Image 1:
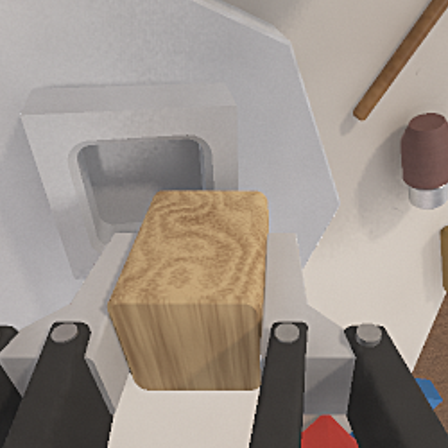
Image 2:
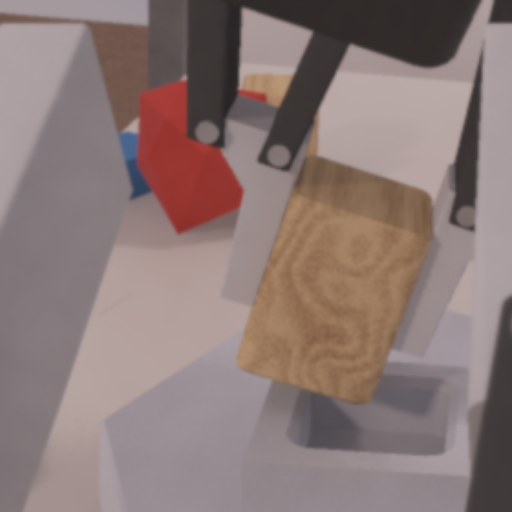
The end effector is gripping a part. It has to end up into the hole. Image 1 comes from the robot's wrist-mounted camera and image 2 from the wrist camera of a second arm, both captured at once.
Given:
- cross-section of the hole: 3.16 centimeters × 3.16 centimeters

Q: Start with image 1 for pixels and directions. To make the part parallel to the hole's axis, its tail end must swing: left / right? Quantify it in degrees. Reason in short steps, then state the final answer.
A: Leading end at (215, 235)
30 mm back along its center line: (199, 312)
If it were straight, that would be at (234, 308)
The difference has a component of 34.9 px left
At about 4.31 px/mm, that's 34.9 / 4.31 = 8.1 mm
Its tail end leans asin(8.1 / 30) = 16° that way, so its leading end points right
So: Right, 16°
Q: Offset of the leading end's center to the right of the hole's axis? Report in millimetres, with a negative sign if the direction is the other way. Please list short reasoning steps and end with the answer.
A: Leading end at (215, 235), hole at (149, 199)
Gap along the axis ≈ 6.7 mm
Pushed straight in, it lands at (211, 222)
Its miss has a component of 57.3 px right
Scale that way ≈ 3.59 px/mm
Offset = 57.3 / 3.59 = 16.0 mm
So: +16.0
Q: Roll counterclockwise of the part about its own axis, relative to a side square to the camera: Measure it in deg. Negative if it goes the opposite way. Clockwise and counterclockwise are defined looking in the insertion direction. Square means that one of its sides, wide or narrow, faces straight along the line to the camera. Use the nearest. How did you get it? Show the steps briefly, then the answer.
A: Across its leading end, its midline runs from (164, 235) to (266, 235)
Square to the camera, that would run from (164, 225) to (264, 246)
So it's rolled about 15° counterclockwise
So: +15
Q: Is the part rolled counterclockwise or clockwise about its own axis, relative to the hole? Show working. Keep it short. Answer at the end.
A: Across its leading end, its midline runs from (164, 235) to (266, 235)
Matched to the hole, that would run from (164, 233) to (266, 238)
So it's rolled about 3° counterclockwise
So: Counterclockwise
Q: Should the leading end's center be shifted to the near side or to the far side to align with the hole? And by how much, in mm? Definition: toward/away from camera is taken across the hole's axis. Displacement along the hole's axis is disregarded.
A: Near side, 10.7 mm
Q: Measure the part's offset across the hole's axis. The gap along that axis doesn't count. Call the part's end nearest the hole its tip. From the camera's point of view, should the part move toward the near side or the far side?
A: Toward the near side.
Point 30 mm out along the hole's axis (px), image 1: (155, 268)
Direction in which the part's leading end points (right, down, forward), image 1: [0.00, -0.65, 0.76]
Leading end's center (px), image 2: (308, 358)
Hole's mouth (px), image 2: (376, 411)
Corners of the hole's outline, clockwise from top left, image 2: (314, 373), (451, 382), (444, 452), (293, 442)
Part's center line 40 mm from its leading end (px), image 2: (364, 200)
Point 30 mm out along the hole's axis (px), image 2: (383, 285)
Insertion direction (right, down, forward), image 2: [-0.08, 0.96, 0.28]
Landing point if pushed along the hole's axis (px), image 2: (307, 385)
